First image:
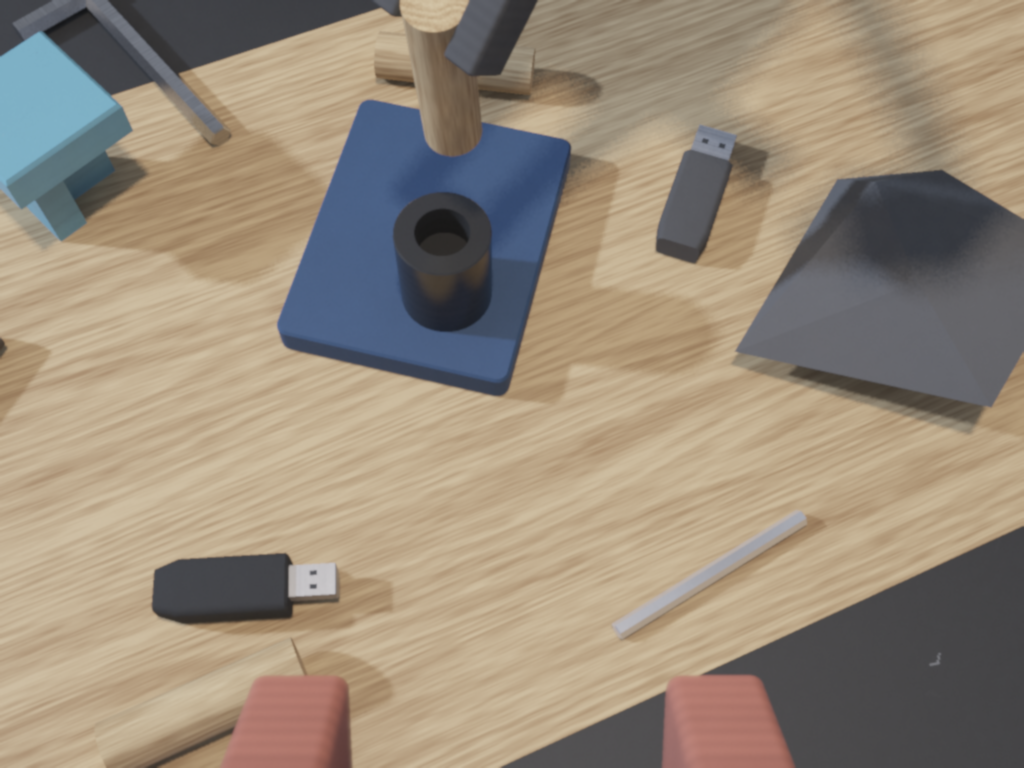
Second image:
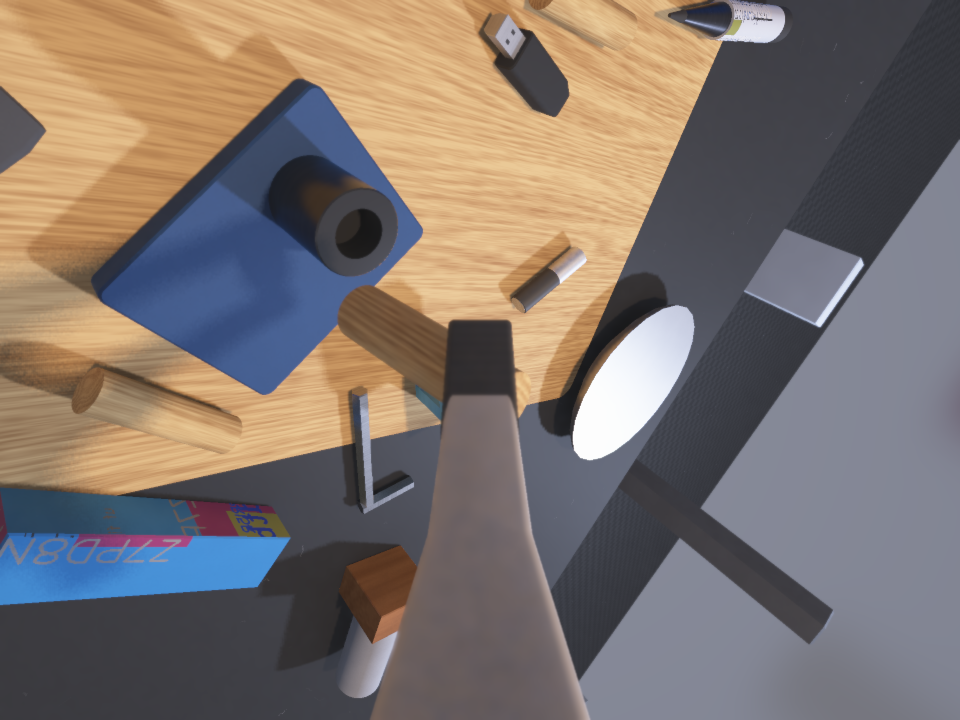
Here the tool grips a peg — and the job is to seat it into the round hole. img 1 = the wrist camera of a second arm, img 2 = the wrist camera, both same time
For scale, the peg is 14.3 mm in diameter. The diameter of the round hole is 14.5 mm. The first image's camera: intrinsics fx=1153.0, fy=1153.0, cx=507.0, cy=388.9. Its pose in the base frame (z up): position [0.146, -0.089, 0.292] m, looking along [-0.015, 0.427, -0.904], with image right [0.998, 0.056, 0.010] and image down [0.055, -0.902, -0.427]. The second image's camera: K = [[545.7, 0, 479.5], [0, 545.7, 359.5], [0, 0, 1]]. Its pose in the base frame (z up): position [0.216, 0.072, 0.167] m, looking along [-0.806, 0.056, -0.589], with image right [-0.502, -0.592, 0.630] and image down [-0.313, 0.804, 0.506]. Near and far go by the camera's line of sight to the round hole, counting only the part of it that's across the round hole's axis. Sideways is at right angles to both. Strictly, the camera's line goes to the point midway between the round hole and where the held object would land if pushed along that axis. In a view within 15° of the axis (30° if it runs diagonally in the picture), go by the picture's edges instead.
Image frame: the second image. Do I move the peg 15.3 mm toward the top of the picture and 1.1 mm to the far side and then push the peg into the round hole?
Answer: No. Tilt the peg's tail end 6.6° toward the bottom of the picture, pivoting on its tip. Then make that move, and guide it straight in.
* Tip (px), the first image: (453,130)
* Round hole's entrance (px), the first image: (442,232)
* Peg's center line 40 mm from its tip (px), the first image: (438,29)
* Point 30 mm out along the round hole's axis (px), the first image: (436,161)
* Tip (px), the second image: (362,312)
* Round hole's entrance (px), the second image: (359,234)
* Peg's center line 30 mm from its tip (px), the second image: (443,363)
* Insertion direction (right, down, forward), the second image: [-0.63, -0.51, 0.59]
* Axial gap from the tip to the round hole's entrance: 22.2 mm
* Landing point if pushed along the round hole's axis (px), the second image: (321,275)
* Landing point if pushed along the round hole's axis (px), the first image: (456,184)

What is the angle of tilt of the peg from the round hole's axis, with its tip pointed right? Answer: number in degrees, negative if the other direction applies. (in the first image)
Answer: 2.9
